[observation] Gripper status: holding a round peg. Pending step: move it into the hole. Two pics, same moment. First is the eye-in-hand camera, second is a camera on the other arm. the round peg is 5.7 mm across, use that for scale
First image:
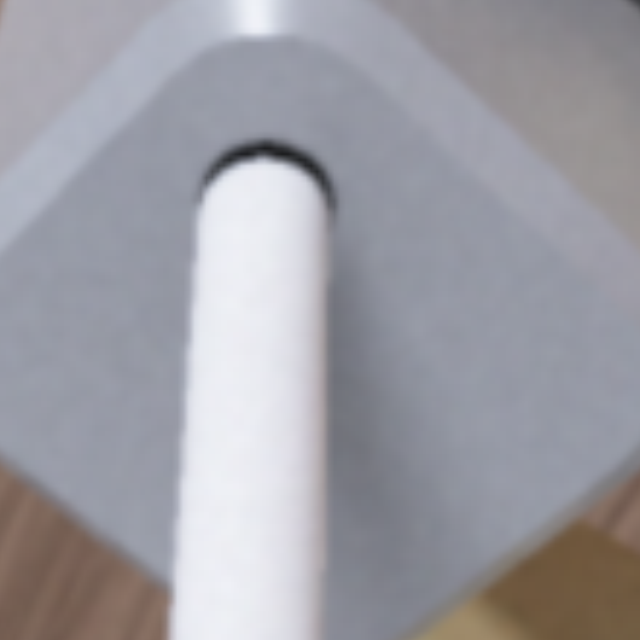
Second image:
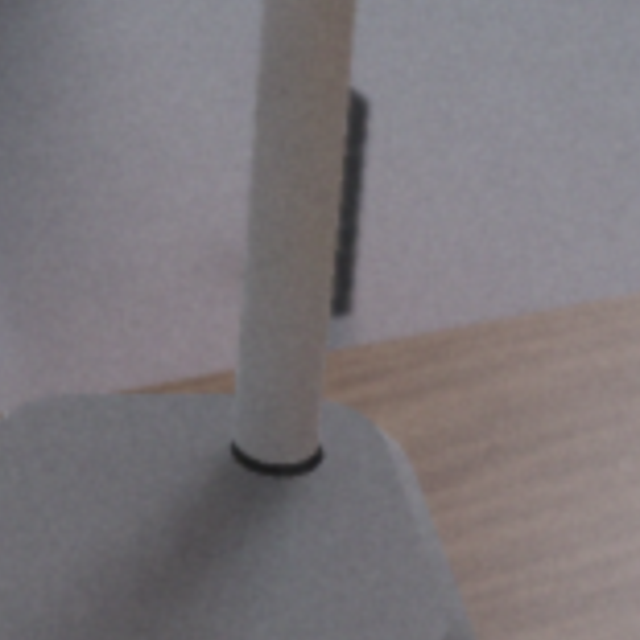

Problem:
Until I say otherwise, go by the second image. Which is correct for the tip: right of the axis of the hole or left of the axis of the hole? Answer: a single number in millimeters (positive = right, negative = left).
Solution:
0

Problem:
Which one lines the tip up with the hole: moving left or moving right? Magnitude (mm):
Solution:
0 mm

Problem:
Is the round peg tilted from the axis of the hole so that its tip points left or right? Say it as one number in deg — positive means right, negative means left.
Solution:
-2.0

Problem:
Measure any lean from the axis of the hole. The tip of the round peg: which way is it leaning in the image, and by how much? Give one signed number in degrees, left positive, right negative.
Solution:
2.0°

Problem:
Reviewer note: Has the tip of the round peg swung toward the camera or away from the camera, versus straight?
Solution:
The tip has swung 3.5° away from the camera.

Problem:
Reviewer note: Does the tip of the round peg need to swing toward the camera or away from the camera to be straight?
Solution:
The tip needs to swing 3.5° toward the camera.

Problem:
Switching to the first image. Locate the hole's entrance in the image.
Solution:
(267,204)

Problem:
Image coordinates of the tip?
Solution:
(263,210)

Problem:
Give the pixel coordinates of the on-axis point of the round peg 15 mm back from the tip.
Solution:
(256,411)

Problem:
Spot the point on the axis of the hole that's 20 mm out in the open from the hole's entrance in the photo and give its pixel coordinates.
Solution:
(223,469)

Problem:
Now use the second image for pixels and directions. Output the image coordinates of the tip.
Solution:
(274,446)

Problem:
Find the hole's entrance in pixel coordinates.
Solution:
(276,450)

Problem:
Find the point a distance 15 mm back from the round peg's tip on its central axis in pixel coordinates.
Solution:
(290,243)

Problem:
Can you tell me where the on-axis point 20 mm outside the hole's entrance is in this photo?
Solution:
(287,168)

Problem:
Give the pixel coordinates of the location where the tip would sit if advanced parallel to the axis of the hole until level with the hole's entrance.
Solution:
(274,450)

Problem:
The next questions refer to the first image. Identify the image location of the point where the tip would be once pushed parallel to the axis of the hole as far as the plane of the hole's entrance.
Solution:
(264,206)

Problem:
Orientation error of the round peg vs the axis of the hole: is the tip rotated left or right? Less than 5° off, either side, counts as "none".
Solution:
none

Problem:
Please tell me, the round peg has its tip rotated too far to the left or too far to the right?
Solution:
Too far to the left.

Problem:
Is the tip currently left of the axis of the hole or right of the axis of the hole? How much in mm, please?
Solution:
0 mm

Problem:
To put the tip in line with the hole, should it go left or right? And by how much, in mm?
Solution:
0 mm
